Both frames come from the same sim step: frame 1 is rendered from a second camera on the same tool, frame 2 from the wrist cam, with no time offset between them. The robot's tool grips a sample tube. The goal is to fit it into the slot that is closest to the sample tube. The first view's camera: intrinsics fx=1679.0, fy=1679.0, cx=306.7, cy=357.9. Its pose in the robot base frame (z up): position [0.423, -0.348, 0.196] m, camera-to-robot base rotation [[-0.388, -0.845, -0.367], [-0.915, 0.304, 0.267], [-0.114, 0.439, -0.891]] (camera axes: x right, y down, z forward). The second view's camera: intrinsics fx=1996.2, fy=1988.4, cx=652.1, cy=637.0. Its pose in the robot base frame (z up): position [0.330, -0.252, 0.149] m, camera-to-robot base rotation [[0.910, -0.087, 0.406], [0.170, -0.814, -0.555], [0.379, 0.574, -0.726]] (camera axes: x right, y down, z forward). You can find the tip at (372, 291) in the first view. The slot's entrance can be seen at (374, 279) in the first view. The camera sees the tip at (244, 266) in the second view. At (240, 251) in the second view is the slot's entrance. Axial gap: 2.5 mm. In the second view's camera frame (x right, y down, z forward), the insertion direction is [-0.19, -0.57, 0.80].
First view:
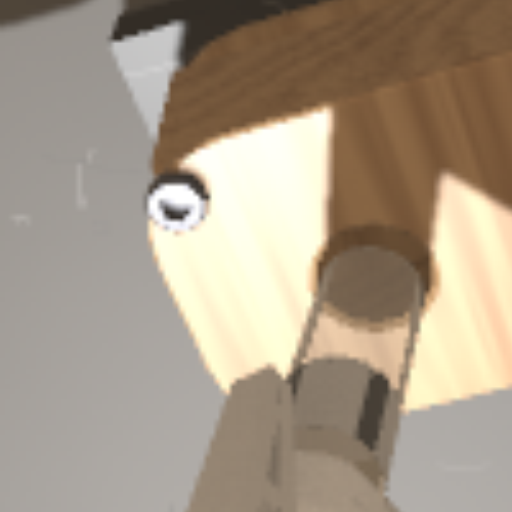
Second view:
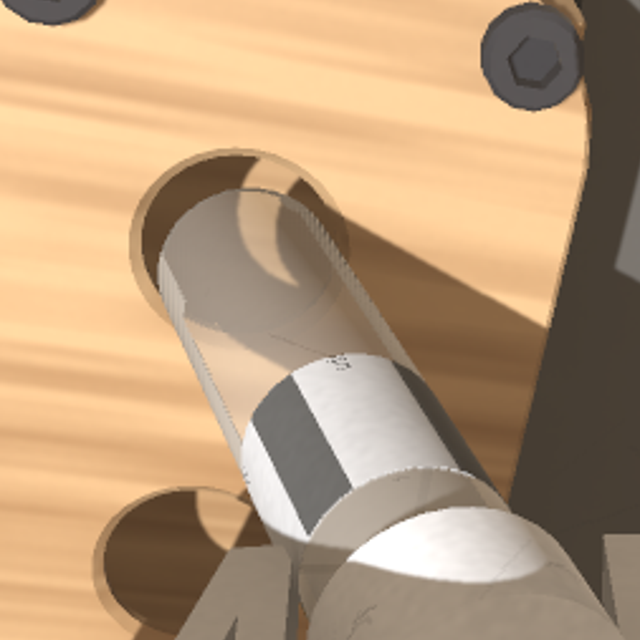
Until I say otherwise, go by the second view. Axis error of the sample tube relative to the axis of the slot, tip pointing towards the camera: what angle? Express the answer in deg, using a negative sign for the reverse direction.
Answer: -1
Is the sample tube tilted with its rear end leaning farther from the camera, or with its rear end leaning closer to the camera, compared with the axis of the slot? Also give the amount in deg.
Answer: closer, 1°
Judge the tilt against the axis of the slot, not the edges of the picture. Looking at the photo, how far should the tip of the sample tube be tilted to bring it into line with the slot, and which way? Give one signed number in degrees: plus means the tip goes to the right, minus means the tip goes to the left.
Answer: 11°
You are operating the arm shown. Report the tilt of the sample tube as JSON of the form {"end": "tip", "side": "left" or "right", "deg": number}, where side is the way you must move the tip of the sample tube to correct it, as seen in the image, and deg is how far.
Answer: {"end": "tip", "side": "right", "deg": 11}
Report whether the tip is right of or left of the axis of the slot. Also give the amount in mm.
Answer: right, 0.2 mm
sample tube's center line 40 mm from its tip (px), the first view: (317, 491)
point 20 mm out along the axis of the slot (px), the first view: (371, 394)
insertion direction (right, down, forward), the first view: [0.05, -0.61, 0.79]
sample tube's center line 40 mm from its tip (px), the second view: (418, 581)
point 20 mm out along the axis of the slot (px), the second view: (247, 393)
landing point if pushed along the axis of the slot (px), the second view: (243, 250)
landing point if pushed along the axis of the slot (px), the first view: (372, 278)
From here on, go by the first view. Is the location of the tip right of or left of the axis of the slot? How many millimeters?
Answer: left, 0.2 mm
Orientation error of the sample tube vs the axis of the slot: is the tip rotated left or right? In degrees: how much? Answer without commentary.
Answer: right, 6°
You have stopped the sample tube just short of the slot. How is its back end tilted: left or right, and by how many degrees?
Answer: Left, 6°
